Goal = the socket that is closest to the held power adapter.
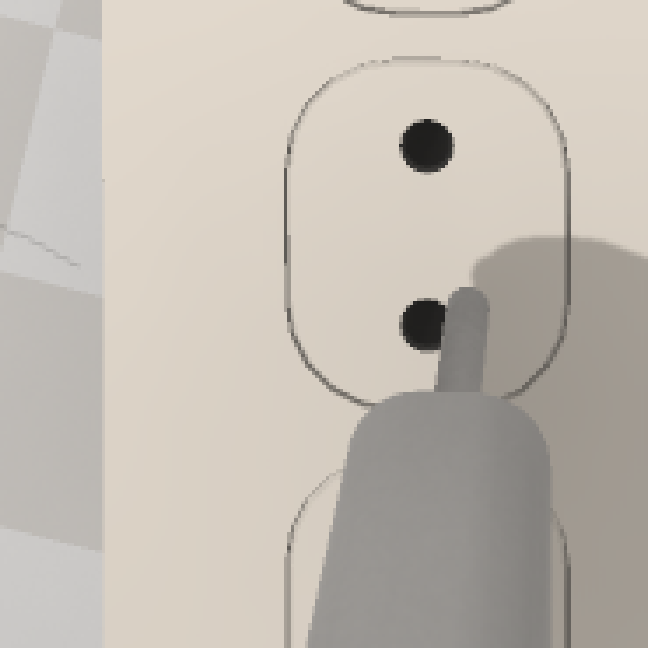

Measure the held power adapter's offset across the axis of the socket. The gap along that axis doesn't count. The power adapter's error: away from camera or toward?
Away from the camera.
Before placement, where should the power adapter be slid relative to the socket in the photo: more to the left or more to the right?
It should be slid more to the left.
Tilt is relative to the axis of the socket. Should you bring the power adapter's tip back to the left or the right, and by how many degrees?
The left, 1.7°
